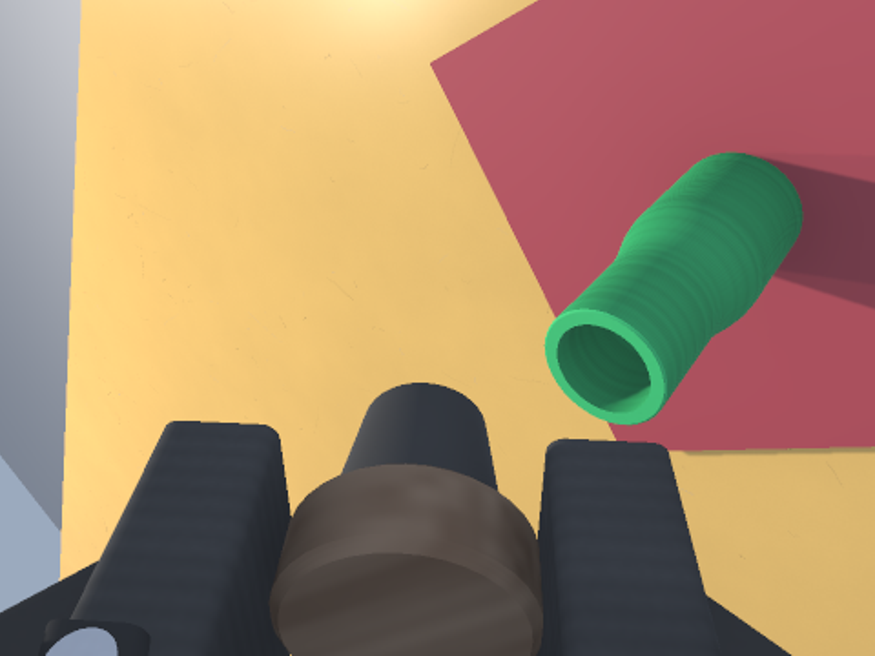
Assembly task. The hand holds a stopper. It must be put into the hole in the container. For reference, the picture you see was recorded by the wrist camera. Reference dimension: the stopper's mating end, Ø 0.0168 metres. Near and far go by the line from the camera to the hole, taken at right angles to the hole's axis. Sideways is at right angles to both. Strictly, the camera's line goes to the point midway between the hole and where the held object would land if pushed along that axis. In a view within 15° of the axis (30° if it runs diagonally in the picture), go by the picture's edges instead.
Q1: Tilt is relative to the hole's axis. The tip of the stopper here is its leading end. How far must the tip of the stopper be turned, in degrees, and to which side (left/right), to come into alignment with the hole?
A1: 30 degrees, right
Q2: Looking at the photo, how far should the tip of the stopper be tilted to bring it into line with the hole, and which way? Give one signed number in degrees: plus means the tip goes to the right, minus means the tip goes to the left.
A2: 30°
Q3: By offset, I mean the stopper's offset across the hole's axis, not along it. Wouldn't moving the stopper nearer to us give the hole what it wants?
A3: No
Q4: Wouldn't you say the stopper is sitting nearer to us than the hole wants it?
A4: Yes
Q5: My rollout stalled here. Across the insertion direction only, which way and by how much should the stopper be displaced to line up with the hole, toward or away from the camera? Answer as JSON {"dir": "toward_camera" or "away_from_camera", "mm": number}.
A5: {"dir": "away_from_camera", "mm": 21.1}
